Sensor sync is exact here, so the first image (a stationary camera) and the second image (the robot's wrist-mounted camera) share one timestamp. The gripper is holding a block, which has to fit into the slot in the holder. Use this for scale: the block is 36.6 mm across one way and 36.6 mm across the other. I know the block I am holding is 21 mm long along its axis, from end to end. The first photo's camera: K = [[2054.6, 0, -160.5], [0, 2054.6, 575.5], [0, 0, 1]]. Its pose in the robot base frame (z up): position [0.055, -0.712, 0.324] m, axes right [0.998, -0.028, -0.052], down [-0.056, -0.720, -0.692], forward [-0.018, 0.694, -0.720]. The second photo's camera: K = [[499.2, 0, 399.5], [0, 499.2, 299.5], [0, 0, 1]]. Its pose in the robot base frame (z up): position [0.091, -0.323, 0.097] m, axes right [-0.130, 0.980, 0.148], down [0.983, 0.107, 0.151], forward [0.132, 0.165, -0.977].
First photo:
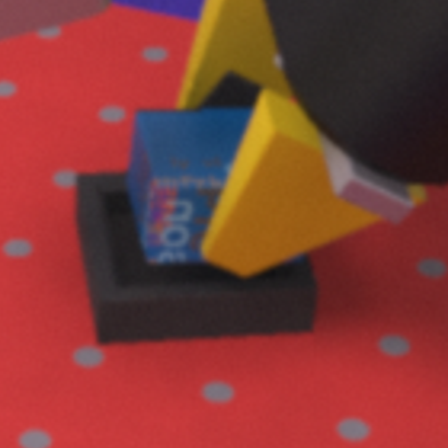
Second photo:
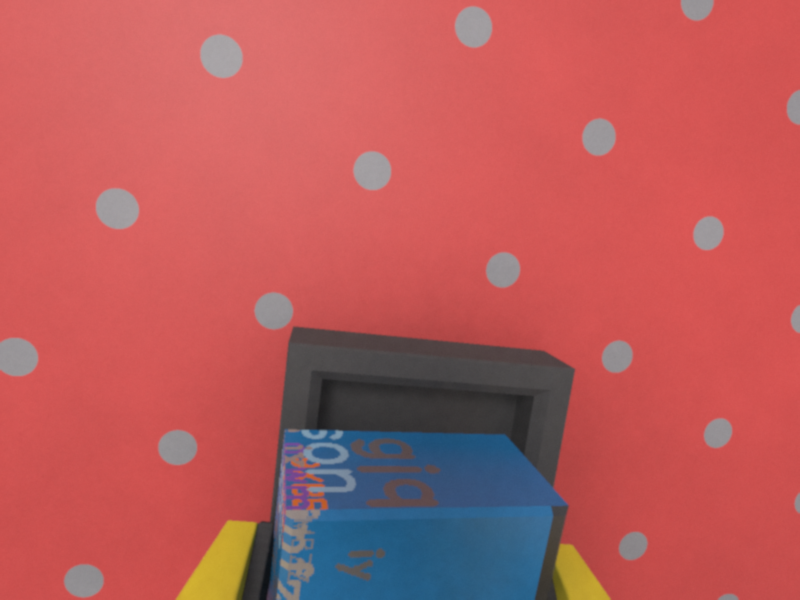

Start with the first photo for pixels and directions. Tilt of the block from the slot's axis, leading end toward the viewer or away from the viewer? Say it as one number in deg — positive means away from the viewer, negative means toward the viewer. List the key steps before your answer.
Leading end at (211, 223)
20 mm back along its center line: (222, 149)
If it were straight, that would be at (218, 154)
The difference has a component of 4.9 px away from the viewer
At about 2.46 px/mm, that's 4.9 / 2.46 = 2.0 mm
Its rear end leans asin(2.0 / 20) = 6° that way, so its leading end points toward the viewer
=> -6

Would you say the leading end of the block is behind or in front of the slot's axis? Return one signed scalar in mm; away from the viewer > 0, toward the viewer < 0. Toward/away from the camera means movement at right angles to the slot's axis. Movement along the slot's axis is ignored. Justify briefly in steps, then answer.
The first photo: leading end at (211, 223), slot at (193, 227)
The second photo: leading end at (384, 529), slot at (419, 495)
Let g be the gap along the axis, d the offset away from the first photo's camera, and s the offset to the right in the first photo
s ≈ 4.3 mm
In the first photo it looks 1.3 mm out along the axis: 0.8 g + 0.59 d = 1.3
In the second photo it looks -7.4 mm across the axis (right is positive): 0.8 d - 0.61 s = -7.4
Solving: g = 6.0 mm, d = -6.0 mm
=> -6.0

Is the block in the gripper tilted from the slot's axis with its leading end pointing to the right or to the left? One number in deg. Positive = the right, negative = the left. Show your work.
Leading end at (211, 223)
20 mm back along its center line: (222, 149)
If it were straight, that would be at (218, 154)
The difference has a component of 3.5 px to the right
At about 4.31 px/mm, that's 3.5 / 4.31 = 0.8 mm
Its rear end leans asin(0.8 / 20) = 2° that way, so its leading end points to the left
=> -2

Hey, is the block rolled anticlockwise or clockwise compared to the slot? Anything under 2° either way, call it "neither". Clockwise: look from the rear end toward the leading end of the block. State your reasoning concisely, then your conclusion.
Across its leading end, its midline runs from (139, 224) to (283, 222)
Matched to the slot, that would run from (139, 224) to (283, 222)
So it's rolled about 0°
=> neither
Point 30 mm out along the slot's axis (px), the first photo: (202, 124)
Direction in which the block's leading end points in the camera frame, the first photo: [-0.01, 0.76, 0.66]
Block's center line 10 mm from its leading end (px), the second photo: (398, 573)
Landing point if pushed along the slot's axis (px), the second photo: (380, 509)
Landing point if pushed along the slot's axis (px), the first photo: (209, 243)
